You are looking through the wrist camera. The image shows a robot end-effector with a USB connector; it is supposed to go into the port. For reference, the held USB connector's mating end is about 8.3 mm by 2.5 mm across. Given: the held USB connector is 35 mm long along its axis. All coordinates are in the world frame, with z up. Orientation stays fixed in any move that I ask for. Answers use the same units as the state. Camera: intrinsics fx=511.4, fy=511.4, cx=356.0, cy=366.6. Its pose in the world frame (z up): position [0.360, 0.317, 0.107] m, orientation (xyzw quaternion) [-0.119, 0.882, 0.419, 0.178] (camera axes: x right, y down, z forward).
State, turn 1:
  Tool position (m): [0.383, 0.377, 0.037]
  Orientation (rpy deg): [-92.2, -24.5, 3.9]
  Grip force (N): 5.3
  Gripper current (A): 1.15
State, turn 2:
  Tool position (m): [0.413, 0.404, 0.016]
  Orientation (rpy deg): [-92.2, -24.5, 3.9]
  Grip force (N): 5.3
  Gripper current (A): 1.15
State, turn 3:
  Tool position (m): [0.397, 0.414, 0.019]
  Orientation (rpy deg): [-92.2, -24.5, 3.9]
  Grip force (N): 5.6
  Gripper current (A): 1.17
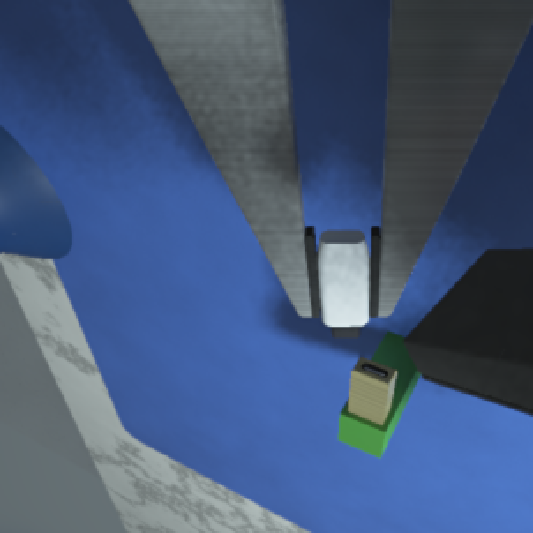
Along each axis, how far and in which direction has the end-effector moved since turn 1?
[0.014, 0.037, -0.018]

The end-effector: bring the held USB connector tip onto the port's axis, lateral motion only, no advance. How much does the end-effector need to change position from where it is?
[-0.008, 0.000, -0.005]
